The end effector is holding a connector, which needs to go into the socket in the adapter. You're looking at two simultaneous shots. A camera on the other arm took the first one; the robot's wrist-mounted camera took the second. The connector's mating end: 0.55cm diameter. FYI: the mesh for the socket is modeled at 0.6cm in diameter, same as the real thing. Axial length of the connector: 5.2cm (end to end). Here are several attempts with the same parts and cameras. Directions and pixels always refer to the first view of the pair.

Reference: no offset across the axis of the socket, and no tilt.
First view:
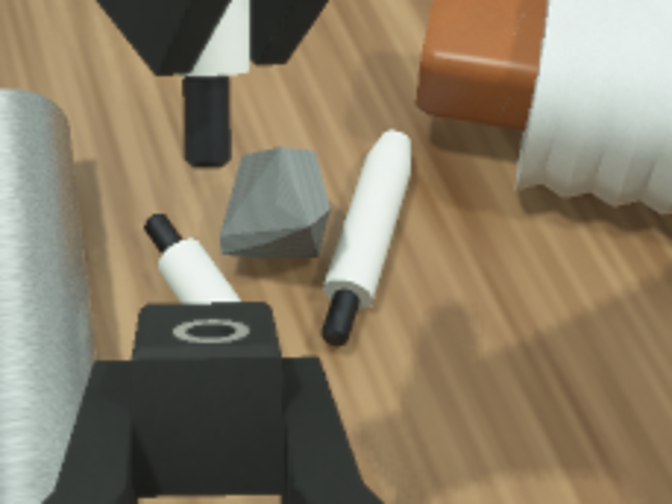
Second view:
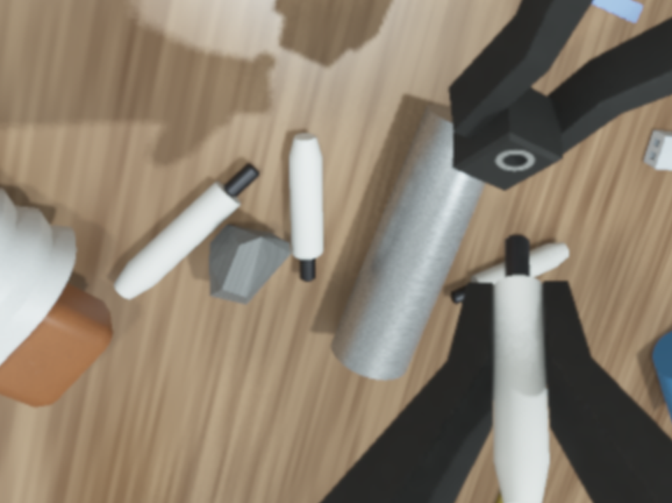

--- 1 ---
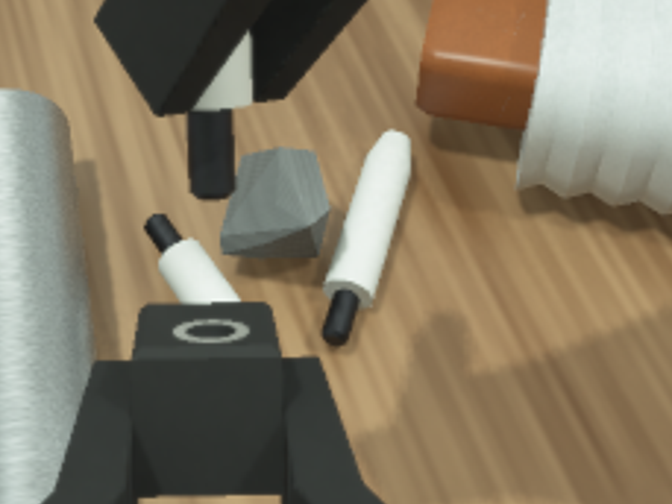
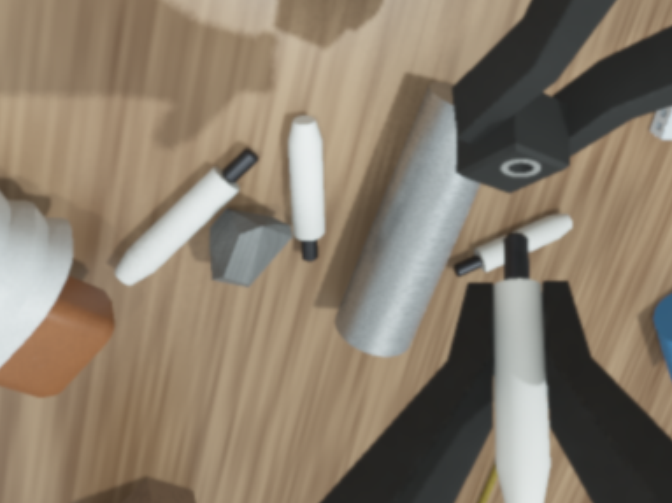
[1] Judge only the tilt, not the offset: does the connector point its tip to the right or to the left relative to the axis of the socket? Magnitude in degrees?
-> 1° right
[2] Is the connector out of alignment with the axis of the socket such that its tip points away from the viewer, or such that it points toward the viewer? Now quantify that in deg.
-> 0°
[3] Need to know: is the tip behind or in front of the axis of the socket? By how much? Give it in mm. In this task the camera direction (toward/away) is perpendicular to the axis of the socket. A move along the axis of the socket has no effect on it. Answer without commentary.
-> 1.5 mm behind
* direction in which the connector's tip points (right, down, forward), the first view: [0.04, 0.99, 0.12]

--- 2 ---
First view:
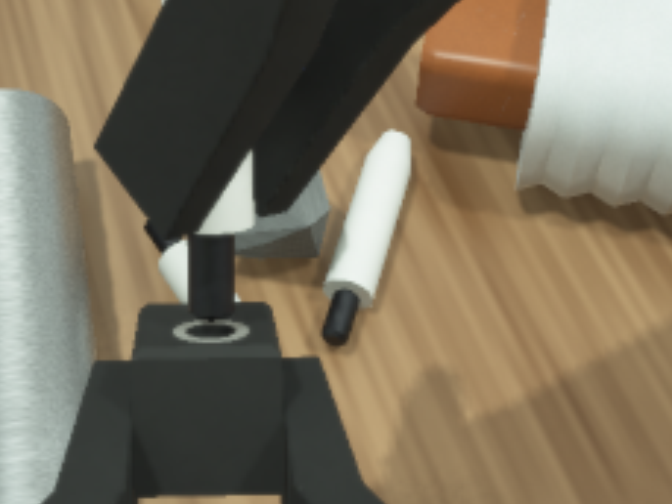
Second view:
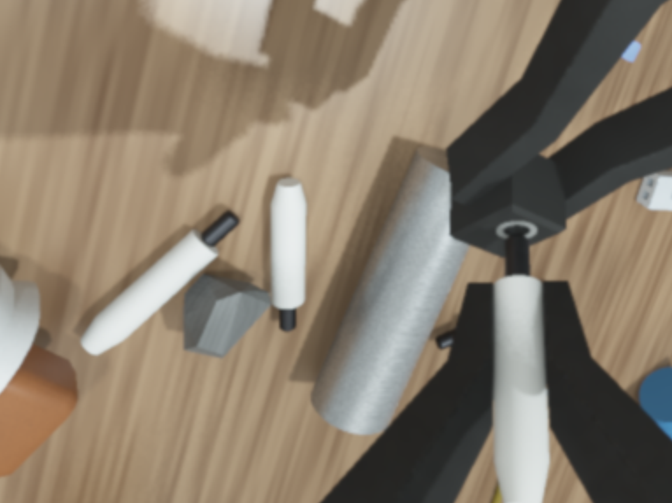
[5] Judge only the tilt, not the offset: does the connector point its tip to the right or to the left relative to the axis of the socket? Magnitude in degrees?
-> 0°
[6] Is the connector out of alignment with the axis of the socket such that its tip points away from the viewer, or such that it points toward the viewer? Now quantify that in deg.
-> 0°
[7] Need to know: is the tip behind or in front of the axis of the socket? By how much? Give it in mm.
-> 0.1 mm in front
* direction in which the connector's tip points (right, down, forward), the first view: [0.02, 0.99, 0.11]
